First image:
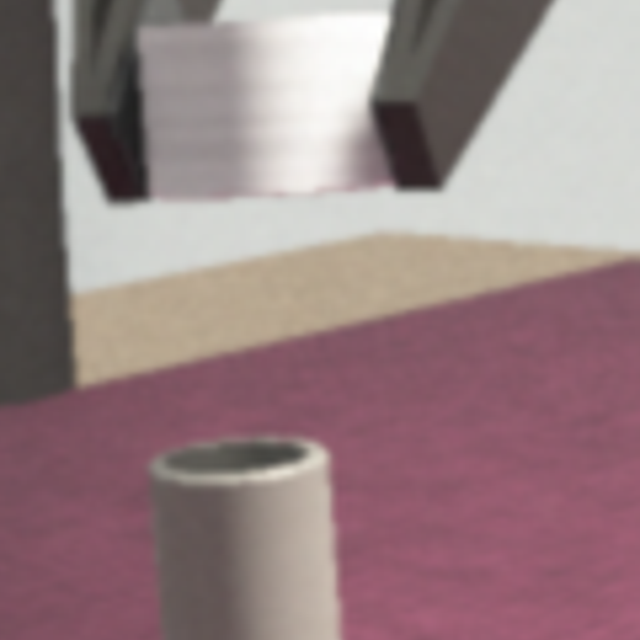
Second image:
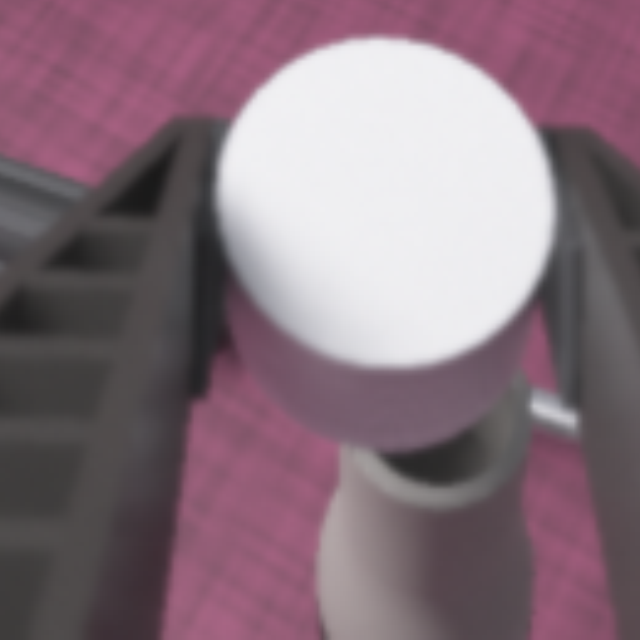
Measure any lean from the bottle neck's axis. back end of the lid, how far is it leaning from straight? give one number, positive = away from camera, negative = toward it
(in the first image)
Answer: +4°

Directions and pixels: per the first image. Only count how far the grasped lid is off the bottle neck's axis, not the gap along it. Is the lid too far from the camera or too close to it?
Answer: Too far from the camera, by 0.9 mm.

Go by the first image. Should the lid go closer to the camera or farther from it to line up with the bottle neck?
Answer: Closer

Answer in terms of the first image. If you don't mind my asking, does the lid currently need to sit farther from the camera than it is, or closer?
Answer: closer

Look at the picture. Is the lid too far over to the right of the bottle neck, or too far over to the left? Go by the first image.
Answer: right

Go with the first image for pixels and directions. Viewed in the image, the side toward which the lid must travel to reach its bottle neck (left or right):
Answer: Left
